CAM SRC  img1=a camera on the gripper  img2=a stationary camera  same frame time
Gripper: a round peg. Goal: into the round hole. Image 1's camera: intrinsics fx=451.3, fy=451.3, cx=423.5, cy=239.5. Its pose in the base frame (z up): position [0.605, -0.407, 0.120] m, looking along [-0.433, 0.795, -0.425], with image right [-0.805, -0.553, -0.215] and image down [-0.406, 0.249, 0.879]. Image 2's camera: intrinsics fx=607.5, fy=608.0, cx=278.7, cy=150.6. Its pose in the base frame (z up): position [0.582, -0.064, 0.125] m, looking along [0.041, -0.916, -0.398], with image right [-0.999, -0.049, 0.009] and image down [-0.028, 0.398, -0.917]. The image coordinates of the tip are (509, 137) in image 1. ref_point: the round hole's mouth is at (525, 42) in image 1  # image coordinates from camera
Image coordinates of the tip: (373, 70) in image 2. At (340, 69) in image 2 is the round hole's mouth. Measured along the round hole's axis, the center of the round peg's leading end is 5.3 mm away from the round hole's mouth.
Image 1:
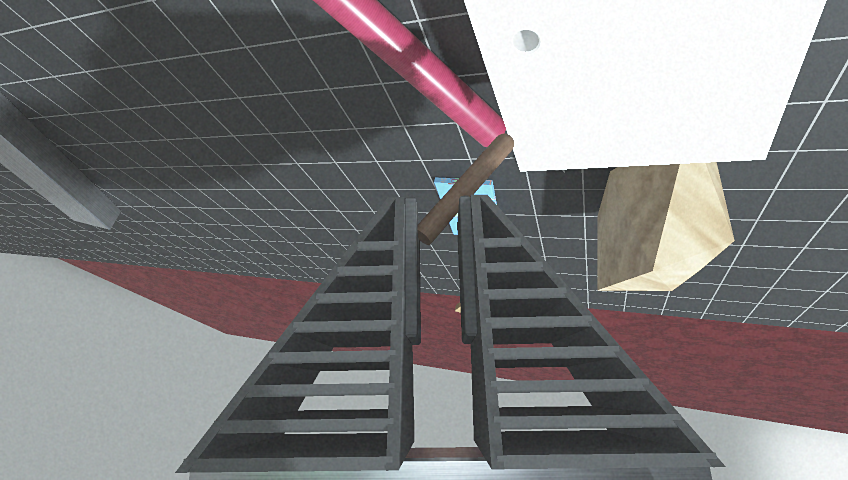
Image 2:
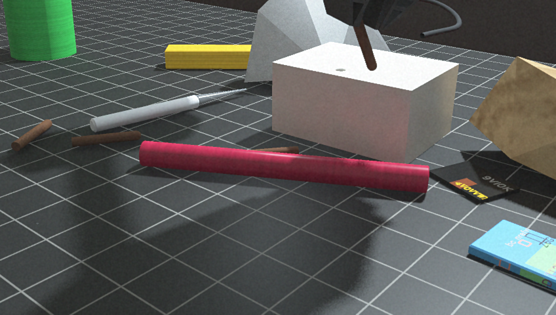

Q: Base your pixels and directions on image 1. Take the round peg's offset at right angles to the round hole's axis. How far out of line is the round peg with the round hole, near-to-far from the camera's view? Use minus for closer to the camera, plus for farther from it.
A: +23.0 mm
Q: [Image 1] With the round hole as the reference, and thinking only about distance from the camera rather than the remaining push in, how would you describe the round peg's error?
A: Further from the camera than the target
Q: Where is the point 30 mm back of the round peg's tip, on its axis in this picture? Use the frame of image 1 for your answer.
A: (432, 224)
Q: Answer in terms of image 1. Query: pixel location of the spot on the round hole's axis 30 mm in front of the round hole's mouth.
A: (504, 163)
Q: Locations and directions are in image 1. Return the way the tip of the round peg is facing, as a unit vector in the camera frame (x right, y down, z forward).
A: [0.62, -0.71, 0.34]
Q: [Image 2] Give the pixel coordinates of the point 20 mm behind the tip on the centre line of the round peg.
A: (361, 33)
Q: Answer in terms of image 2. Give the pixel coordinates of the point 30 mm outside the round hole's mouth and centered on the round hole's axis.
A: (343, 8)
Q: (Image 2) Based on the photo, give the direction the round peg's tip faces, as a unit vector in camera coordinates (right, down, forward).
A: [0.36, 0.73, 0.58]
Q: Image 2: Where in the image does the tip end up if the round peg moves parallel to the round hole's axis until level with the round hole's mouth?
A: (372, 81)
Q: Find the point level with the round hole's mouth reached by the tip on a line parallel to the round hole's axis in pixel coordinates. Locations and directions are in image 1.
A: (512, 120)
